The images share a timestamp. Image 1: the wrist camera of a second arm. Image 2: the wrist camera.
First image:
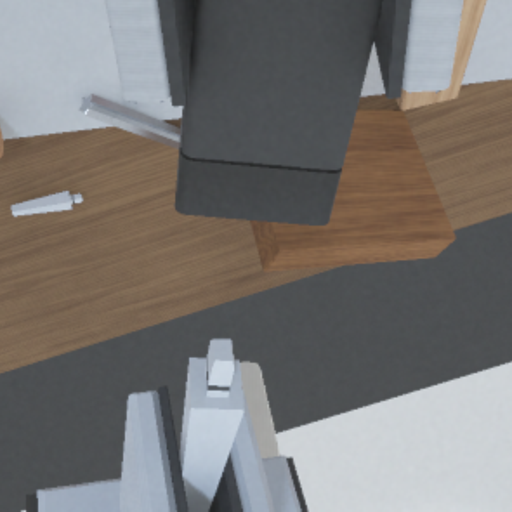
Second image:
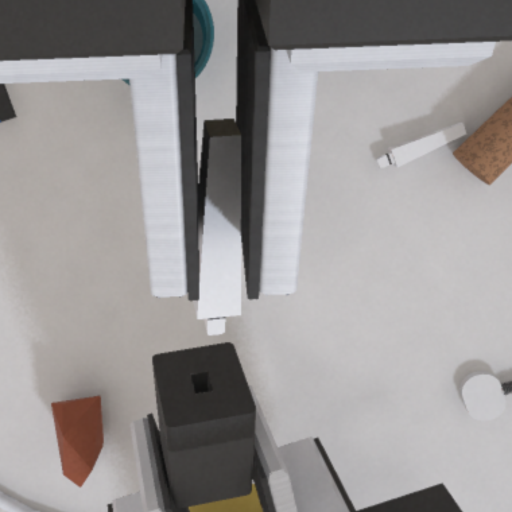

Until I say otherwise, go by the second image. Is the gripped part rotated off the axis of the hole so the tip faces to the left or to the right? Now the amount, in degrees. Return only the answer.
2° left
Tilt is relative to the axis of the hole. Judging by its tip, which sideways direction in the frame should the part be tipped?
Right
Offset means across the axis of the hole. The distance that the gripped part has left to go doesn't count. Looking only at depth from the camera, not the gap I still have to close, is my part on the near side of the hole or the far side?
It's on the near side.
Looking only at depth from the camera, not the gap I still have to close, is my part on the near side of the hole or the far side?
It's on the near side.
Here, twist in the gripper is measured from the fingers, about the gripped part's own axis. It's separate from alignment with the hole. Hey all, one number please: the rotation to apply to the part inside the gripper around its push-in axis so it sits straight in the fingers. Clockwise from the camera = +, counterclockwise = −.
9°
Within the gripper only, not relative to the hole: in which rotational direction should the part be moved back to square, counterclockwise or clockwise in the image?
Clockwise
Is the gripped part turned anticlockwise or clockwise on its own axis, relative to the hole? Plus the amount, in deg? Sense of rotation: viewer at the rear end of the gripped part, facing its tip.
3° clockwise
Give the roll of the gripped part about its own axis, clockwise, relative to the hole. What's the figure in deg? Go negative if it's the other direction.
3
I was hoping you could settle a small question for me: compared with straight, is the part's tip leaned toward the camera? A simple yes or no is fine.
No
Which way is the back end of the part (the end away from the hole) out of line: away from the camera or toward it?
Toward it
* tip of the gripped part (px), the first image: (223, 349)
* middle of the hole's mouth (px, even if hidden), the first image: (250, 167)
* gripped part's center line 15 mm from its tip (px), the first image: (203, 440)
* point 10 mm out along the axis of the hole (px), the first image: (237, 241)
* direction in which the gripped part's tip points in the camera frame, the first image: [0.17, -0.86, -0.49]
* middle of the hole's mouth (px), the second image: (201, 381)
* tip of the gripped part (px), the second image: (213, 327)
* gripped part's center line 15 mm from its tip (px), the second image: (217, 240)
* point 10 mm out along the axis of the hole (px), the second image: (200, 339)
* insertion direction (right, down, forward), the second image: [0.04, 0.77, 0.64]
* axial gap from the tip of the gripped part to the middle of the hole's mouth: 19 mm
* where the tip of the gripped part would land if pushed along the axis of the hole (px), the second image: (214, 414)
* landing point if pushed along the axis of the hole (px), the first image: (247, 213)
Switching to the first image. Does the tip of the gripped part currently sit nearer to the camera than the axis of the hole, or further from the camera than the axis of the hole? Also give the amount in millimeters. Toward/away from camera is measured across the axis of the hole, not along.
7 mm nearer
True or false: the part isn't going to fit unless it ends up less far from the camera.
False
